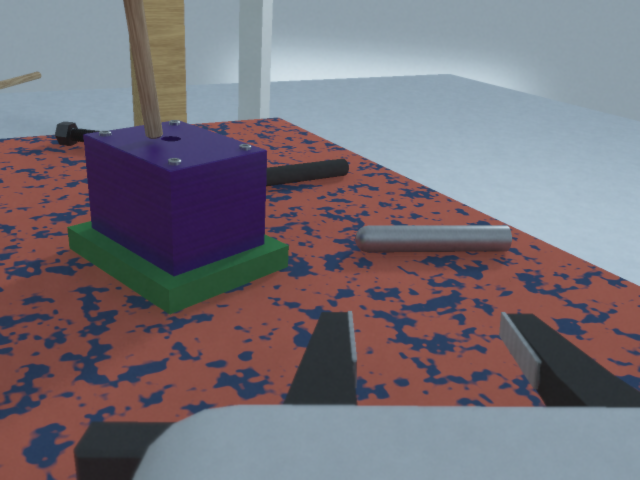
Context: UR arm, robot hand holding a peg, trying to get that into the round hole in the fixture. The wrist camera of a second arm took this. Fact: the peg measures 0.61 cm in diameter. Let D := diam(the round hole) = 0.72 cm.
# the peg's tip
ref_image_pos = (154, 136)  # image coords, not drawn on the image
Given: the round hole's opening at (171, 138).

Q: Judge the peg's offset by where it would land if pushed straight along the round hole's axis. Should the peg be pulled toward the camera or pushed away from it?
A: pushed
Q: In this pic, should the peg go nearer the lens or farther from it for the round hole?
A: Farther
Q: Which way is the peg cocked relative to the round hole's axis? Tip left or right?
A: Right
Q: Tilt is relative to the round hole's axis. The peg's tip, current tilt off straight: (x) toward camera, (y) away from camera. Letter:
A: y
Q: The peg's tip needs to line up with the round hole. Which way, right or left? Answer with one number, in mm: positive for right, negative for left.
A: 5.7
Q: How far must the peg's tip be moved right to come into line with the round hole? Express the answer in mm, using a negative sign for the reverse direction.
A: 5.7
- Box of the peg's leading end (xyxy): [148, 134, 160, 139]
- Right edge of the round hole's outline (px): (181, 138)
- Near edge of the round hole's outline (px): (171, 141)
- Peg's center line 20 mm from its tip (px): (145, 81)
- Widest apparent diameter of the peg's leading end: 12 px
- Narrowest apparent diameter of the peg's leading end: 5 px
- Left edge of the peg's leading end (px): (148, 137)
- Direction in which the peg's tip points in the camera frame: [0.00, 0.84, 0.54]
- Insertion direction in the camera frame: [-0.06, 0.91, 0.40]
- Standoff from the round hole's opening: 1.4 mm
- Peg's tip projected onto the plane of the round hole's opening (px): (154, 140)
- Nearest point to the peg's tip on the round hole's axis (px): (170, 135)
